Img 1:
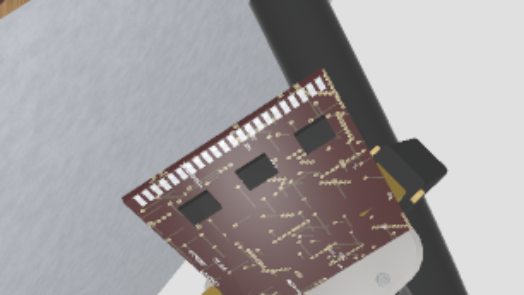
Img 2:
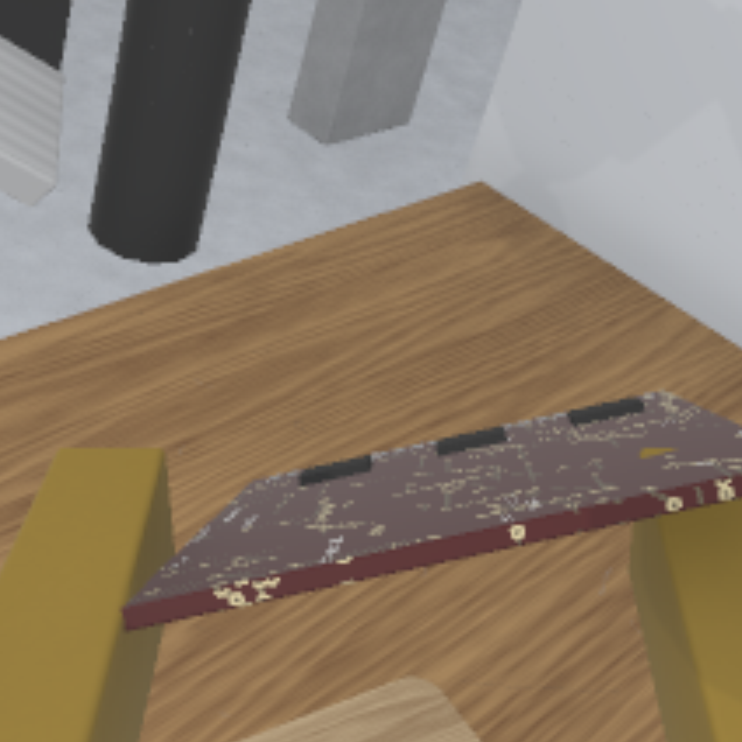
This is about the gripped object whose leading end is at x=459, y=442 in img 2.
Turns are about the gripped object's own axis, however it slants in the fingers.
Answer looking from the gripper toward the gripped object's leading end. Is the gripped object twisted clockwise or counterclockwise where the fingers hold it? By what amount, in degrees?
13° counterclockwise

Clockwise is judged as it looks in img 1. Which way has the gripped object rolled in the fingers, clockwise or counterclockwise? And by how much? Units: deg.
13° clockwise

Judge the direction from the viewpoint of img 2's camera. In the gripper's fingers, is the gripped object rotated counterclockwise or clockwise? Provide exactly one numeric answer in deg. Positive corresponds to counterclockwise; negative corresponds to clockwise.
13

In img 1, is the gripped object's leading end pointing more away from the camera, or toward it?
Toward

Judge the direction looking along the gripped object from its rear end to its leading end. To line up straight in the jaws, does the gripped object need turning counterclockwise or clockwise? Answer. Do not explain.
Clockwise
